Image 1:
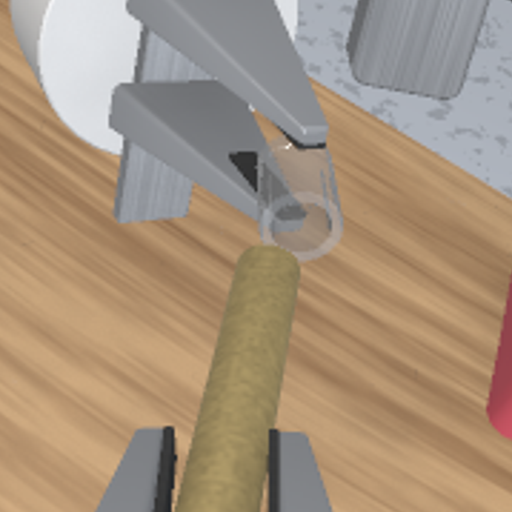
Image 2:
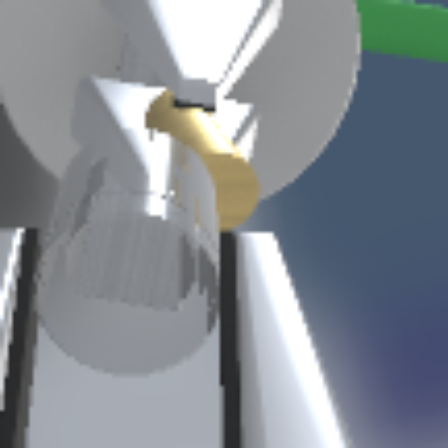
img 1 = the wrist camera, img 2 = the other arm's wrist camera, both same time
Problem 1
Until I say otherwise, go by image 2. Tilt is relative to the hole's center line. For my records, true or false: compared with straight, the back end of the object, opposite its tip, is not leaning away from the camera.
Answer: False
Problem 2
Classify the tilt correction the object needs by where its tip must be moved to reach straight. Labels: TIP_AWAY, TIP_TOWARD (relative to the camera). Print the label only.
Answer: TIP_AWAY
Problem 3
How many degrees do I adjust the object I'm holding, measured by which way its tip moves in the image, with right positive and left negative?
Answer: -6°
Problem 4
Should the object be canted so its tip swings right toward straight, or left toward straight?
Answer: Left
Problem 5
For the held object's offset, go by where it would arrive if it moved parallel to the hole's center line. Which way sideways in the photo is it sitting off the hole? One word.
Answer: right
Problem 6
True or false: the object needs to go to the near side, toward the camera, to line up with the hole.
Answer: True
